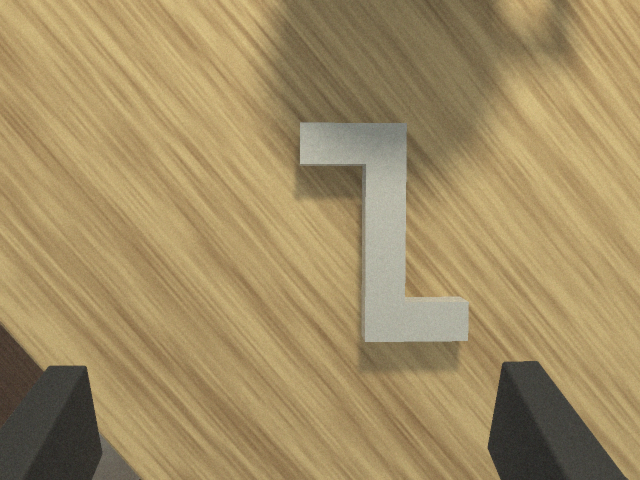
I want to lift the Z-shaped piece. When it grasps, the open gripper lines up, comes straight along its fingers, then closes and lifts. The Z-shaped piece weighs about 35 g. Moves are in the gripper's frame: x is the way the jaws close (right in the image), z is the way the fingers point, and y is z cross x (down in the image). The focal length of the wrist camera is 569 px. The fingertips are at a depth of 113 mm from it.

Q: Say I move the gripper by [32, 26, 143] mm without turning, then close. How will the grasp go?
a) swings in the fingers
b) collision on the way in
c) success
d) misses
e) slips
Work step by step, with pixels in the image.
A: Open fingertips: [281, 237] and [456, 237]
Their height above the table: 10 mm
Way in: clear.
The fingers overlap it by 8 mm from their tips.
Width at the pads: 17 mm
Once gripped, the pads press on it head-on.
Weight: about 35 g
Center of mass: [383, 233]
The pads can hold that.
Answer: c
